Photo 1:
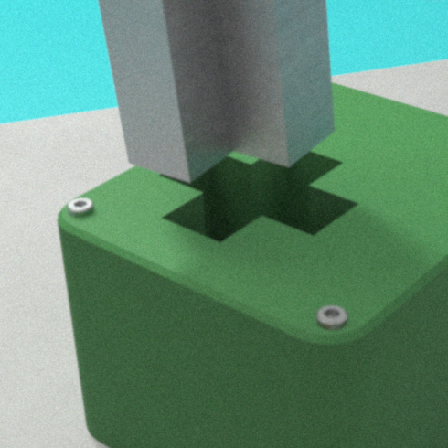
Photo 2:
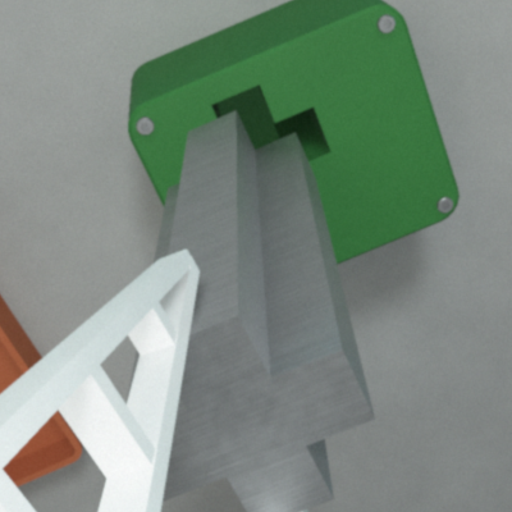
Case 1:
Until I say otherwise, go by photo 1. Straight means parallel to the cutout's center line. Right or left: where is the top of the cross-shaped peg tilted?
left
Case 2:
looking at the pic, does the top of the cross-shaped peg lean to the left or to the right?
left
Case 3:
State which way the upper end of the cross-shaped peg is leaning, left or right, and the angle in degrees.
Left, 4 degrees
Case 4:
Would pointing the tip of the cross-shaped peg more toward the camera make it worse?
No
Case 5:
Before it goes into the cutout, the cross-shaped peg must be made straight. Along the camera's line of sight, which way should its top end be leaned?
Away from the camera
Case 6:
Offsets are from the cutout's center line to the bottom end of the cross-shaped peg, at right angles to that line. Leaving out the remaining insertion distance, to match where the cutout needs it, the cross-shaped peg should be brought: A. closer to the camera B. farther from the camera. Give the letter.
B
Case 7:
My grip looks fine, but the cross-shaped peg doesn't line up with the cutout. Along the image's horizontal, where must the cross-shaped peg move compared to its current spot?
To the right of it.
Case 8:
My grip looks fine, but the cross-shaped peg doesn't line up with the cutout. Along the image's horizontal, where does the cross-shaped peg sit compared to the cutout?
To the left of it.
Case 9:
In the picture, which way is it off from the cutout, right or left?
left
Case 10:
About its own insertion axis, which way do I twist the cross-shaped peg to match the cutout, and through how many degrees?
Clockwise, through 2 degrees.
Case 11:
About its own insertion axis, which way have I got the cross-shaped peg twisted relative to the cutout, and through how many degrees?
Counterclockwise, through 2 degrees.
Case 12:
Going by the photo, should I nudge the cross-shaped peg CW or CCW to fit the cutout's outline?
Nudge it 2° CW.
